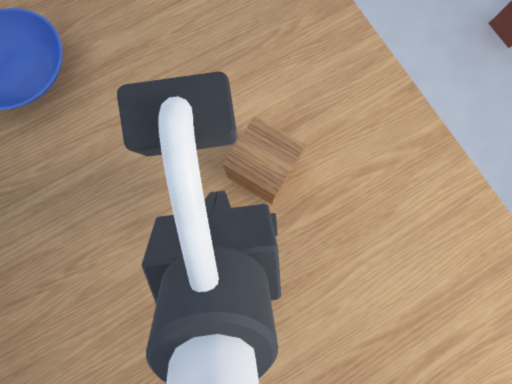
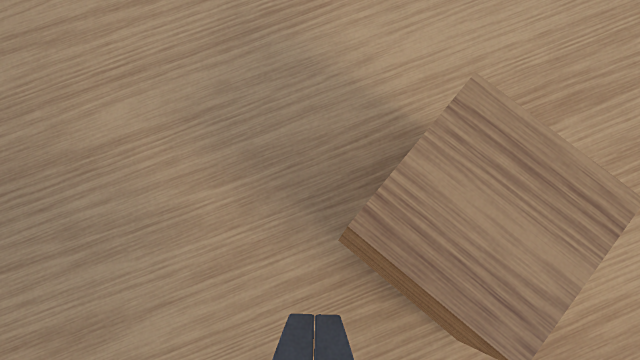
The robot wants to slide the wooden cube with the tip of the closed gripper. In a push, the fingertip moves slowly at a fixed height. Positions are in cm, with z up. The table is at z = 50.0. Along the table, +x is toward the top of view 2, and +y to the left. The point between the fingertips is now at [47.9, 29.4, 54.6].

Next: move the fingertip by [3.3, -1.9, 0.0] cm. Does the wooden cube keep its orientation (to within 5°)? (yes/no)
no

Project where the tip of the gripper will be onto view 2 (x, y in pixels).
[381, 198]

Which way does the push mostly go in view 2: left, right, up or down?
up

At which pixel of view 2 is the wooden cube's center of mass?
[465, 223]

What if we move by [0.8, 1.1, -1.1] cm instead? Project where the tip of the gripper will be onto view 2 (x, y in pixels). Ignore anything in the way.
[275, 286]

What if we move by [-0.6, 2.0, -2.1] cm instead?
[250, 336]
